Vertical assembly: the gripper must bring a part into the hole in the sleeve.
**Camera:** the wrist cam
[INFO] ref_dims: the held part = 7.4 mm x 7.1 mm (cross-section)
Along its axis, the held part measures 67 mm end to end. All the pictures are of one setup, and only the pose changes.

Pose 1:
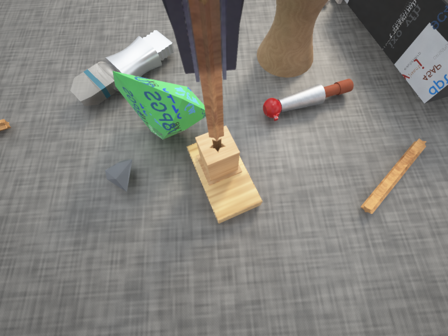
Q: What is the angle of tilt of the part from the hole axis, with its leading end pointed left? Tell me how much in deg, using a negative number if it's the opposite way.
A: 0
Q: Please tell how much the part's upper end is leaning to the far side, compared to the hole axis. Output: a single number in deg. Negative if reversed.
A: -1
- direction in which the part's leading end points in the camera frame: [0.02, 0.36, 0.93]

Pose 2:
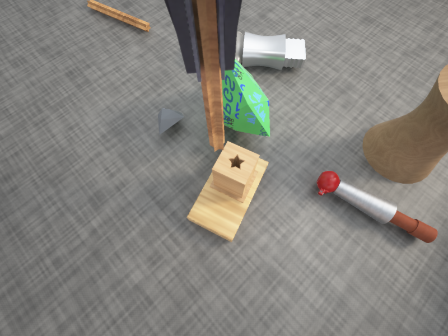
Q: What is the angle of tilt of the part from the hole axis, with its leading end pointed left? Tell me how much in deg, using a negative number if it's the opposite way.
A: -2
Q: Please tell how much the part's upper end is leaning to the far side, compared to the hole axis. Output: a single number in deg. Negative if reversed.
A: 7
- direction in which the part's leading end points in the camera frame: [0.03, 0.49, 0.87]
